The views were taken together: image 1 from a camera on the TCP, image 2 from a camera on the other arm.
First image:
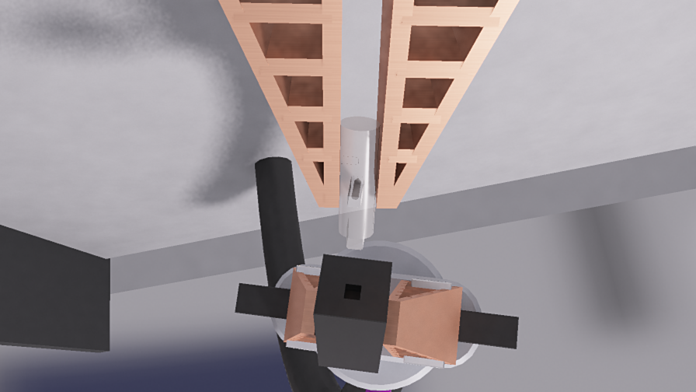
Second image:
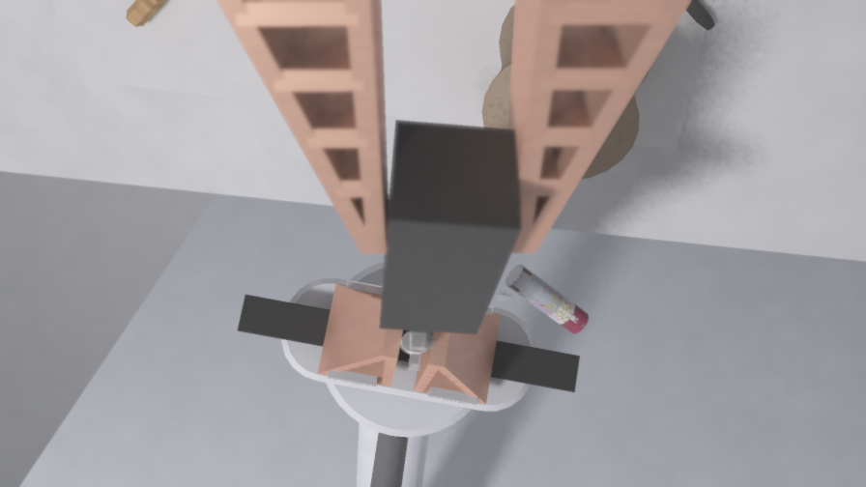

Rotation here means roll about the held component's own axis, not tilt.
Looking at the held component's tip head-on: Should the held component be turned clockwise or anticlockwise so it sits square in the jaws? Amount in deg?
Clockwise, 7°
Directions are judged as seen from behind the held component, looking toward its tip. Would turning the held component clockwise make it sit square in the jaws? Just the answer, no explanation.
No
